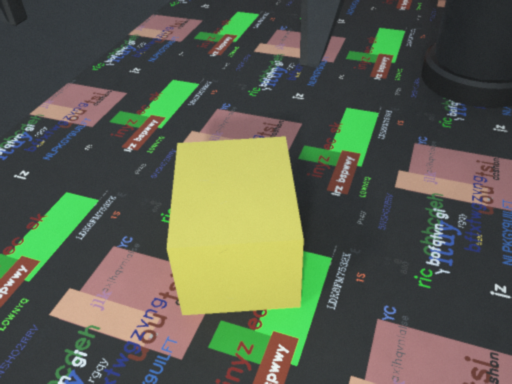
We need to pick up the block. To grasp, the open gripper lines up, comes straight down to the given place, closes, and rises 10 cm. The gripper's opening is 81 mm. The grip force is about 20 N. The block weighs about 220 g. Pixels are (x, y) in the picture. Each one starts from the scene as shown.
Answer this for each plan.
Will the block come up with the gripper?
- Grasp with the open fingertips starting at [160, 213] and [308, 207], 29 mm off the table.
Yes.
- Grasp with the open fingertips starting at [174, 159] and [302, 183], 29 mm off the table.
No.
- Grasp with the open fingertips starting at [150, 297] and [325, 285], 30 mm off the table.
No.
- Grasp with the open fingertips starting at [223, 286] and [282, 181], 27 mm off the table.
No.
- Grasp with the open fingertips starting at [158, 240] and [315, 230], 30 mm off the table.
Yes.
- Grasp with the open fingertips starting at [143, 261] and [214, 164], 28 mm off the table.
No.
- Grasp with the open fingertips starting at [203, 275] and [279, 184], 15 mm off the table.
No.
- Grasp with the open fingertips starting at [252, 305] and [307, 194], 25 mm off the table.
No.
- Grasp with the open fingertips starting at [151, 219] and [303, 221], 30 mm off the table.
Yes.
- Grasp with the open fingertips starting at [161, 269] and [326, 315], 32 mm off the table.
No.
